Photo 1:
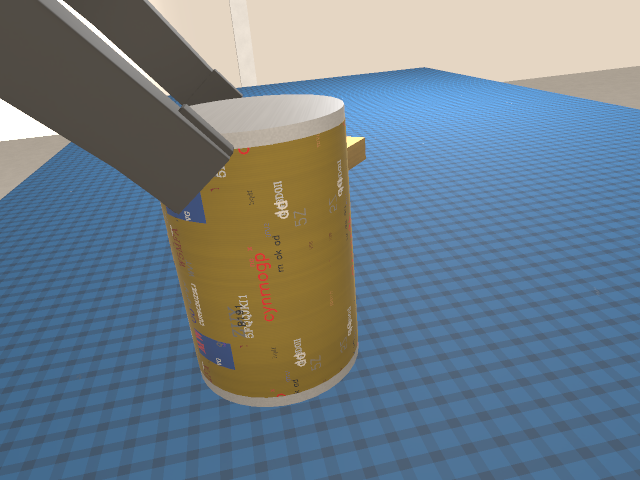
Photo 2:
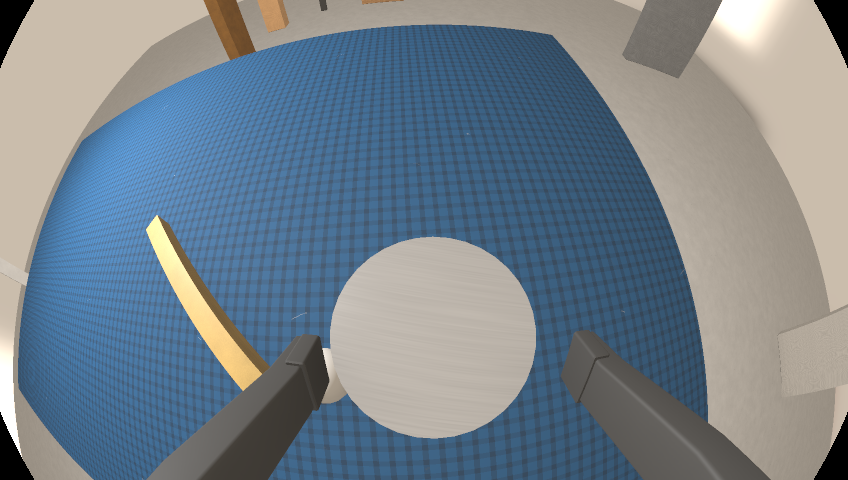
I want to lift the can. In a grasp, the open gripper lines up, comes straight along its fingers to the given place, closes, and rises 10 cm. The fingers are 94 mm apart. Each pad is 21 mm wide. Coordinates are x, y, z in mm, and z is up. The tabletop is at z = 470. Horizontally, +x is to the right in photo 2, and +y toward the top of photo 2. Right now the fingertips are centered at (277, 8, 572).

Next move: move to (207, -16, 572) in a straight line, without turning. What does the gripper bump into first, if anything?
The can
